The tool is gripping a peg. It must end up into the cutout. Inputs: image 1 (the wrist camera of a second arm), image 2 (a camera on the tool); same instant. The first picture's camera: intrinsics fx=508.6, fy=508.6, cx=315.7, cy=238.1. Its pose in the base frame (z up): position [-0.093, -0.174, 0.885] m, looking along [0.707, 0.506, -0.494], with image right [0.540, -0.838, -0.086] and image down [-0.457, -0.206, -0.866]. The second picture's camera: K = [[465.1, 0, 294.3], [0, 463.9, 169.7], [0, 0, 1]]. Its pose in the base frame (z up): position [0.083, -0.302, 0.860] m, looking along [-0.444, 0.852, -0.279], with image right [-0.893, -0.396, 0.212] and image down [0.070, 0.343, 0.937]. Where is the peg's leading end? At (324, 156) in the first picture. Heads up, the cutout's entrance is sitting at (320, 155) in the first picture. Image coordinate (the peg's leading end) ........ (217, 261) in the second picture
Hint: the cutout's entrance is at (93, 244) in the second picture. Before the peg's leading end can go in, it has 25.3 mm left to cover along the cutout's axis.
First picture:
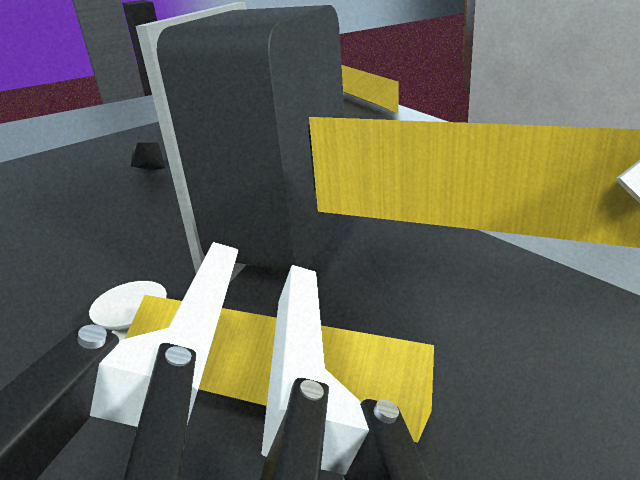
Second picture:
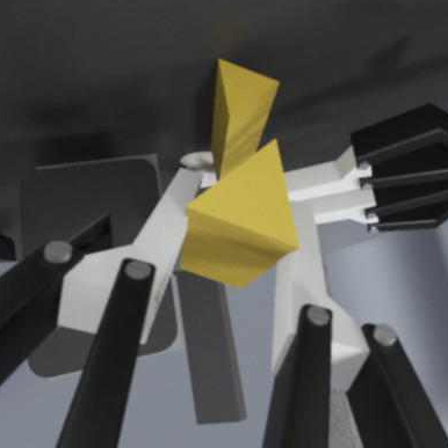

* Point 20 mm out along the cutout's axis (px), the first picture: (366, 158)
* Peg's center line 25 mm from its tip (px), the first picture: (409, 161)
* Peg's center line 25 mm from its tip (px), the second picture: (222, 252)
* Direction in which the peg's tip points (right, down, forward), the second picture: [-0.24, 0.33, 0.92]
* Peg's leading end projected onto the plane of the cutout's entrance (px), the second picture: (212, 268)
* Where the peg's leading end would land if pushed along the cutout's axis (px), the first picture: (249, 150)
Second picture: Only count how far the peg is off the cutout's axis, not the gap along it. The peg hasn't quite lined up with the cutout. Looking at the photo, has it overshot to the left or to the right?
It has overshot to the right.
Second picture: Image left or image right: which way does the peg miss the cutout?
Image right
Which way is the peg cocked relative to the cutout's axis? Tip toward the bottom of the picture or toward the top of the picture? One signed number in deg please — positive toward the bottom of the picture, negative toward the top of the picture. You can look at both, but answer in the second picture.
0
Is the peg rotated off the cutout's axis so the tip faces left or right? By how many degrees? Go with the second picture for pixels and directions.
0°
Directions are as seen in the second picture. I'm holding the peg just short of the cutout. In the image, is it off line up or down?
down
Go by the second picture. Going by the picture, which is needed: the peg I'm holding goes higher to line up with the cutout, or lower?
higher
